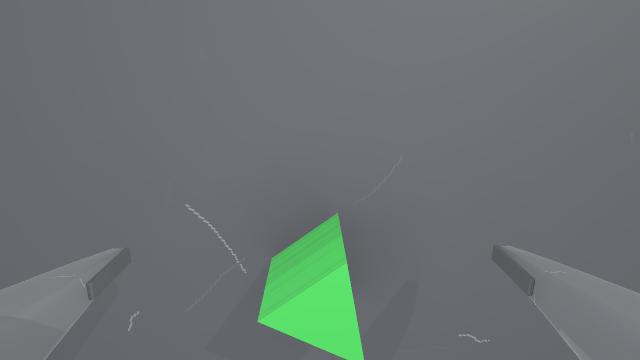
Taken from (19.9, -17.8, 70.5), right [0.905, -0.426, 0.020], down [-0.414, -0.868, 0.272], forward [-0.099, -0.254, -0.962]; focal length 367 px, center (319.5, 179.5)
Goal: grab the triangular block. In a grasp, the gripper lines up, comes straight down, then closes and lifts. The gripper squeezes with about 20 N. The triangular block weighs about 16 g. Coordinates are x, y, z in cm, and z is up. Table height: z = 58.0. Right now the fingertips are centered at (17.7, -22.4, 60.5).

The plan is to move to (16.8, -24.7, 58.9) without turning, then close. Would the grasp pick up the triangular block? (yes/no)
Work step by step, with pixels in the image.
Open fingertips: (167, 296) and (467, 293)
Their height above the table: 0.9 cm
Way in: clear.
The fingers overlap it by 2.8 cm from their tips.
Width at the pads: 1.5 cm
Once gripped, the pads press on it about 25° from head-on.
Weight: about 16 g
Center of mass: (321, 282), 1.1 cm horizontally from the middle of where it's gripped
The pads can hold that.
Answer: yes
